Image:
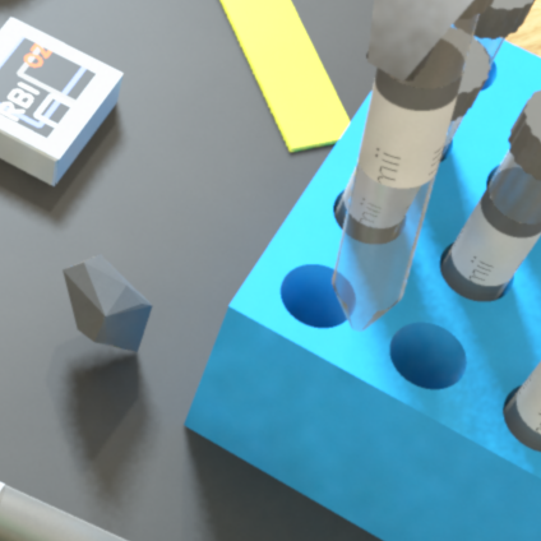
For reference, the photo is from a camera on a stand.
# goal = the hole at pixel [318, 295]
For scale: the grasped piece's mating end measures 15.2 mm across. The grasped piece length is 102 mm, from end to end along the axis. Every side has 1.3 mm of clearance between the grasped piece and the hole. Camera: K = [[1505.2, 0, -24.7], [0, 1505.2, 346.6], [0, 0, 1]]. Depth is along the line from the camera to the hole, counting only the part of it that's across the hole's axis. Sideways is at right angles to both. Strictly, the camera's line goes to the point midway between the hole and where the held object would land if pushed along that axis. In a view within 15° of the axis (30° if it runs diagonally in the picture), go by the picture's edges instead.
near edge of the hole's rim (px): (303, 324)
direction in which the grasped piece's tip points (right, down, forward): [0.04, 0.63, 0.78]
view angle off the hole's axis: 35 degrees
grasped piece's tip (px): (358, 324)
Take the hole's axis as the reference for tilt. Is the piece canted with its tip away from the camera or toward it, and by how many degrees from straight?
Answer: Tip toward the camera, 5°
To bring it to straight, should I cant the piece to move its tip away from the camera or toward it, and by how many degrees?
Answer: Tip away from the camera, 5°
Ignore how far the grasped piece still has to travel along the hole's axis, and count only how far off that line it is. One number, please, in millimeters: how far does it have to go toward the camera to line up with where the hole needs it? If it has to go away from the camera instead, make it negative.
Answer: -10.0 mm
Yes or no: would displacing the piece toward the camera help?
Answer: No
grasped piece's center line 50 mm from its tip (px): (397, 161)
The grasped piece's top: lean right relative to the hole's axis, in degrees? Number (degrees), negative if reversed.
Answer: -9
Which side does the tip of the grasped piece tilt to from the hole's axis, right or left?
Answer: right
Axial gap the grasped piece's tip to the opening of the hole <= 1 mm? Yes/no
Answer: no
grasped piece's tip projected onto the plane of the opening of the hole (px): (345, 348)
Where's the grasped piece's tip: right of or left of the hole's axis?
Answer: right
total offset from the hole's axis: 14.8 mm
